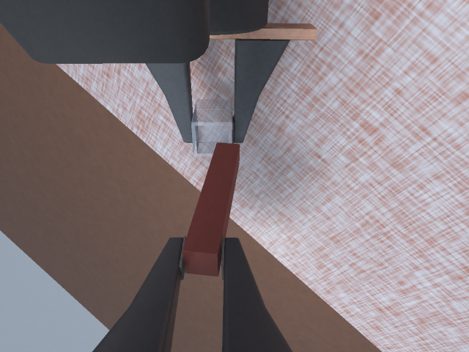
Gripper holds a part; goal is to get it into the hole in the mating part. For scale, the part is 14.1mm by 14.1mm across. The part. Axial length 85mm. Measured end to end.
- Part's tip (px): (228, 153)
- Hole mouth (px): (212, 140)
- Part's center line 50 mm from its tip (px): (215, 206)
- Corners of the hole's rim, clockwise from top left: (195, 125), (228, 126), (228, 153), (197, 153)
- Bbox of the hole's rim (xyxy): [195, 125, 228, 153]
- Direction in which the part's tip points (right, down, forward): [0.11, -0.58, 0.80]
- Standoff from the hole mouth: 1.2 mm
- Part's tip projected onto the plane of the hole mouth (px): (228, 151)
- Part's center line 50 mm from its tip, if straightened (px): (227, 208)
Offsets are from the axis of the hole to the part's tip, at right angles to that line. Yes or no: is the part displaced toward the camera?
No
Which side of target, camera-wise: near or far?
Far.
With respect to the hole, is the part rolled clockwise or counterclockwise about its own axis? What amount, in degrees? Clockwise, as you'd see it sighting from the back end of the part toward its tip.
0°
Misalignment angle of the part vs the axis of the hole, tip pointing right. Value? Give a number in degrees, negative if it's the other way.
7
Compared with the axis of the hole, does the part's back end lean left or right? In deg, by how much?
Left, 7°
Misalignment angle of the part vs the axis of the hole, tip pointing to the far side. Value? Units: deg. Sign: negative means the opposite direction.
1
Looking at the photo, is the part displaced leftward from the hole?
No
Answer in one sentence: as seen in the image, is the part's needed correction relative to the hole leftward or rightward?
Its needed correction is leftward.
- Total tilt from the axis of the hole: 7°
